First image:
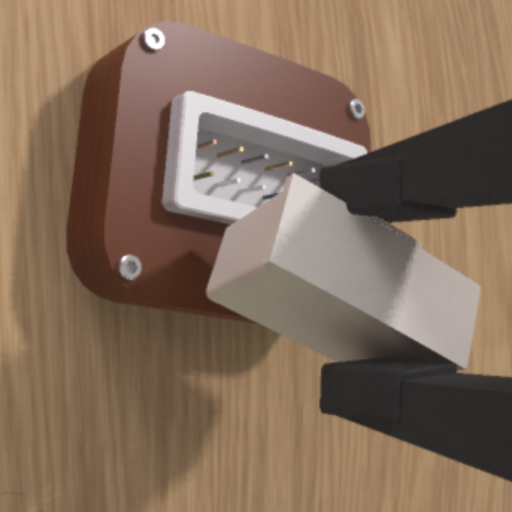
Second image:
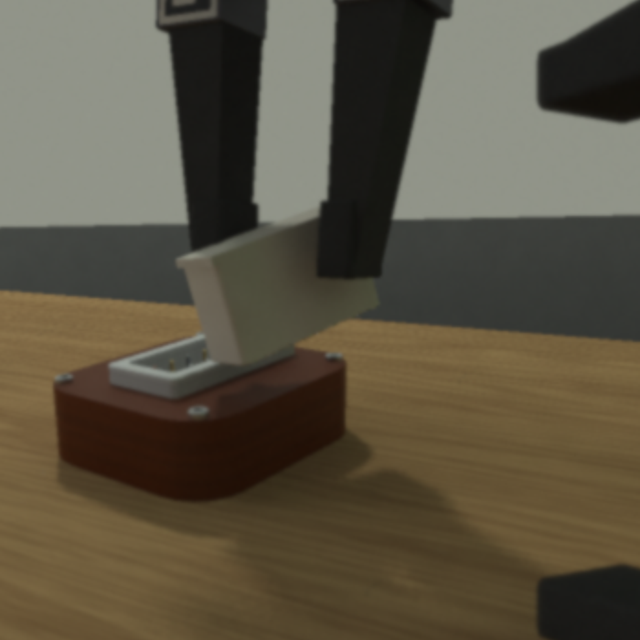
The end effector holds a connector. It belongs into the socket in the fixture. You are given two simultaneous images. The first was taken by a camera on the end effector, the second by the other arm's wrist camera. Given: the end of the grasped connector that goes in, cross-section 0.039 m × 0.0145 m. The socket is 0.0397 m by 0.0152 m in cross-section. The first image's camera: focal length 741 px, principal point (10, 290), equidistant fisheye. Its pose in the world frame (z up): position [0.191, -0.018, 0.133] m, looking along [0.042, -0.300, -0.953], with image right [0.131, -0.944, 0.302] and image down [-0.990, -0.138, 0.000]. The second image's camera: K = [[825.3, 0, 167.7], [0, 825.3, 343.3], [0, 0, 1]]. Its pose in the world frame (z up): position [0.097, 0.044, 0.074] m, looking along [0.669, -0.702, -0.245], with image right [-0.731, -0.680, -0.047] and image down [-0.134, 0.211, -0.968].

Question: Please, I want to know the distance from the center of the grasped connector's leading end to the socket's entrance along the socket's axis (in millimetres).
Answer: 6.6

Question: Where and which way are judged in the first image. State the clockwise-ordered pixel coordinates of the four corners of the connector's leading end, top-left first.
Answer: (227, 223), (392, 313), (375, 383), (203, 296)

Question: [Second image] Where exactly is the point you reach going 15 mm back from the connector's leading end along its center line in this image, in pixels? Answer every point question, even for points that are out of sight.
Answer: (279, 269)

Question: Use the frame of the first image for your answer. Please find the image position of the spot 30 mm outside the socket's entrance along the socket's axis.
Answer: (396, 149)

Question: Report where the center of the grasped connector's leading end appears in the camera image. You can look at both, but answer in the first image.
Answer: (305, 305)

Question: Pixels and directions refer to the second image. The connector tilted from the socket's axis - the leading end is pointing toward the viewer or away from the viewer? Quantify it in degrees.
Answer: 0 degrees

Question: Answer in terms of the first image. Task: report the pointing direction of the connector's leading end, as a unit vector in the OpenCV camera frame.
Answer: [-0.18, 0.21, 0.96]

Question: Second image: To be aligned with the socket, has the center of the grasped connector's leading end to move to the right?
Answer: No

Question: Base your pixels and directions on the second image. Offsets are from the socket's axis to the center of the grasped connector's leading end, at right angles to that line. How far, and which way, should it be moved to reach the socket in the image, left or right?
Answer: 21.3 mm left

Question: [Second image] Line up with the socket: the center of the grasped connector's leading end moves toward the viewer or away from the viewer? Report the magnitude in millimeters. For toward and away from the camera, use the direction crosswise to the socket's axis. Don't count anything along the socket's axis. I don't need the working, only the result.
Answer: 12.6 mm away

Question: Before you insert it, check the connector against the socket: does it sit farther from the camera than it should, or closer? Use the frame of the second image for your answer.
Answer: Closer

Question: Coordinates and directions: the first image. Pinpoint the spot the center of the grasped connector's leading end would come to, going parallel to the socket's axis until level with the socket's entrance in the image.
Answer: (283, 305)

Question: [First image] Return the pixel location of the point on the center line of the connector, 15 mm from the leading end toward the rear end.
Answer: (353, 287)

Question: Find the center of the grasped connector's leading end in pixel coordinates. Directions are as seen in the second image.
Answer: (296, 332)

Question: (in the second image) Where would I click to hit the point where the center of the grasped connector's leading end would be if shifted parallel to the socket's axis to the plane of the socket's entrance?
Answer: (296, 361)

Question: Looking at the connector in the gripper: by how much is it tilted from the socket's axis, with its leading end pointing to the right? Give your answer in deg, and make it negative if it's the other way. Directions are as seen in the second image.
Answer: 14

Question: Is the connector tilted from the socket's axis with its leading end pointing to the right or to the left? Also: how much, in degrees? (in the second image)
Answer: 14 degrees right

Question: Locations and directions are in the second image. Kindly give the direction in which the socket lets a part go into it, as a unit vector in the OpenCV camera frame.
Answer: [0.05, 0.97, 0.25]

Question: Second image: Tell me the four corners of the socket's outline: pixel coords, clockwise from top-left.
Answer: (125, 362), (232, 329), (278, 336), (173, 373)

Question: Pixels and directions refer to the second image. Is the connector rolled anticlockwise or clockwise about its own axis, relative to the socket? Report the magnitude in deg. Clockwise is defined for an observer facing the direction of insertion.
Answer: 18 degrees clockwise

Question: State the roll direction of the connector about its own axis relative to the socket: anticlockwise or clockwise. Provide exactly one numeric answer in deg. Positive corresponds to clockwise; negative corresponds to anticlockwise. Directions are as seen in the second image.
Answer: 18

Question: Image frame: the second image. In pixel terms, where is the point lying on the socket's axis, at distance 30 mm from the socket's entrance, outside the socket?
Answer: (200, 225)

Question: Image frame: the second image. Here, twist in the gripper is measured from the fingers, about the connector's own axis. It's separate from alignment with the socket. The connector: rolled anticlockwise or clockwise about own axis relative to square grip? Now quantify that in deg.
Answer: 25 degrees clockwise

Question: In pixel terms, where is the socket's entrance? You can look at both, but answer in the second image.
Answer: (205, 349)

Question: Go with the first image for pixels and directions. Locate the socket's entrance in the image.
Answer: (282, 173)

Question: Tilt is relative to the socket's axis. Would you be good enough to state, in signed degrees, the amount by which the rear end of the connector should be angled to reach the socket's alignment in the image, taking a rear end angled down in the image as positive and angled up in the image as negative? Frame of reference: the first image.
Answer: +13°

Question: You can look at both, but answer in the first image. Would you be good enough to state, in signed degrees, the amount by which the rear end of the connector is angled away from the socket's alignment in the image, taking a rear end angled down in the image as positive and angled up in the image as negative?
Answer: -13°
